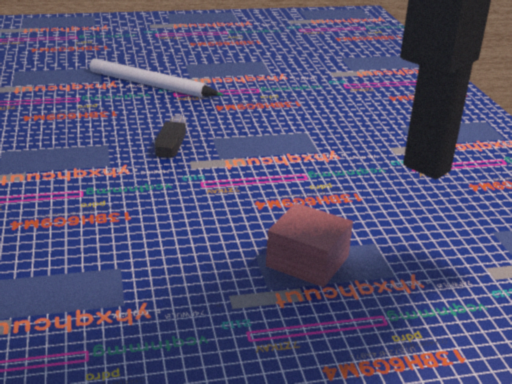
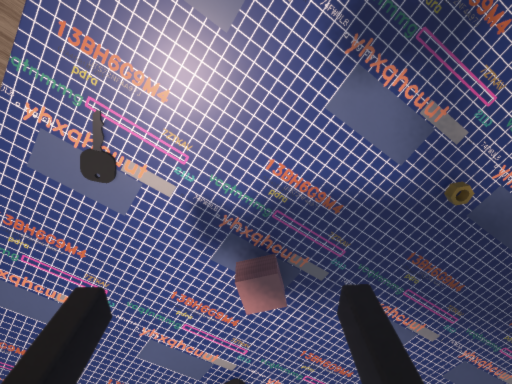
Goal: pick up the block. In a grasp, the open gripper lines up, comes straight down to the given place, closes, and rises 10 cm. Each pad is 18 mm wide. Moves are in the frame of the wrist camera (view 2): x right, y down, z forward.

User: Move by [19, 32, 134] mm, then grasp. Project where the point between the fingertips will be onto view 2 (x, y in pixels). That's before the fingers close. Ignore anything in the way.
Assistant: [261, 277]

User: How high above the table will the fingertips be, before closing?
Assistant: 5 mm

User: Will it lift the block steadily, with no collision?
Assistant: Yes
